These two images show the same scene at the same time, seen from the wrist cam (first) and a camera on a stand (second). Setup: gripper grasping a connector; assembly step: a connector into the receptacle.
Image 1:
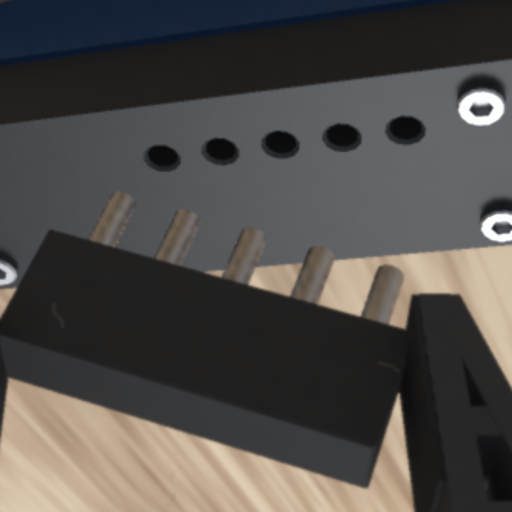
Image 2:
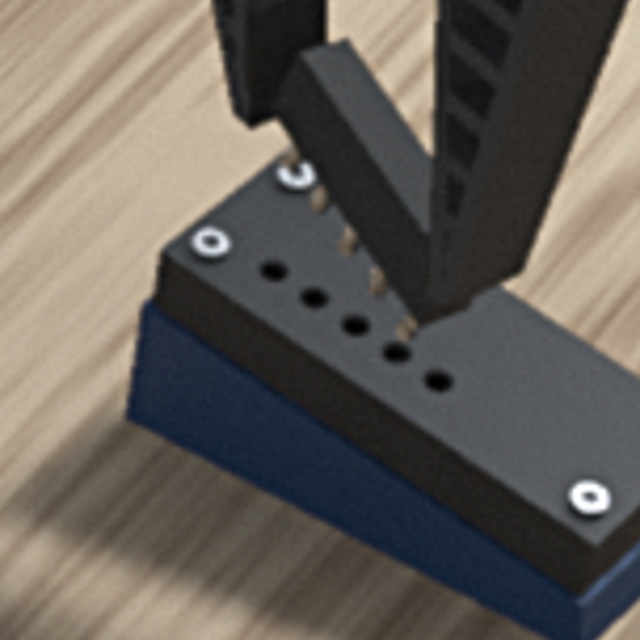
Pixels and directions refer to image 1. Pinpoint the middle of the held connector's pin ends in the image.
(253, 236)
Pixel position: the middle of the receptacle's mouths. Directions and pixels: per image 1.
(280, 144)
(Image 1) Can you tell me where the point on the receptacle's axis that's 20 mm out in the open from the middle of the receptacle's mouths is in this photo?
(264, 263)
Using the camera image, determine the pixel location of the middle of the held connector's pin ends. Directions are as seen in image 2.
(347, 247)
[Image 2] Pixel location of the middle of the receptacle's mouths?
(355, 324)
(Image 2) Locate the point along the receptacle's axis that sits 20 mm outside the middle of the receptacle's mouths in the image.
(373, 233)
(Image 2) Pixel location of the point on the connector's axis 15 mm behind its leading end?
(379, 189)
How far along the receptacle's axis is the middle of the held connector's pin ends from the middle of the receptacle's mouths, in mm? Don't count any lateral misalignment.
21 mm
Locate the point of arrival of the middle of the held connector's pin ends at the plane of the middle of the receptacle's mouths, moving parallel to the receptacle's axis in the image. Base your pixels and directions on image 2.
(328, 344)
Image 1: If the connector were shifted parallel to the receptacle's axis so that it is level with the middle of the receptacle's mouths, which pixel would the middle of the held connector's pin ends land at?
(272, 109)
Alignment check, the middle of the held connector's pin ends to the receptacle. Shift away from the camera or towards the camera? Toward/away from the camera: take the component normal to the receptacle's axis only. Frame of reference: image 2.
Away
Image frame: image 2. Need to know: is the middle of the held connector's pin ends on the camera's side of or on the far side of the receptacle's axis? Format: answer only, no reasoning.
Camera's side
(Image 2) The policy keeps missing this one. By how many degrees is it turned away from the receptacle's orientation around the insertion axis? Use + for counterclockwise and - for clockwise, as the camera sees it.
-16°
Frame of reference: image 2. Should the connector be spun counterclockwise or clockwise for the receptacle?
Counterclockwise
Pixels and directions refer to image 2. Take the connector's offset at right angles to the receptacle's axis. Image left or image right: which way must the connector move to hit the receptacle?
Image right
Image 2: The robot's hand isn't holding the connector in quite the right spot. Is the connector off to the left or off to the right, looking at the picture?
It's off to the left.
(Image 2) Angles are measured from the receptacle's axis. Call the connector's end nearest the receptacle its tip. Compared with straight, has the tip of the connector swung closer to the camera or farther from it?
farther
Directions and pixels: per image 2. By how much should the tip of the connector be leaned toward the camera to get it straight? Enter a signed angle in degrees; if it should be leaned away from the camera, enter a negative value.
7°
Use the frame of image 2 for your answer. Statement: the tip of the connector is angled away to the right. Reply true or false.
false
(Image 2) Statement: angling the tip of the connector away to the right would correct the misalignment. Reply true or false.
true
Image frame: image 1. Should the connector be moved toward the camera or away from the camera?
away from the camera
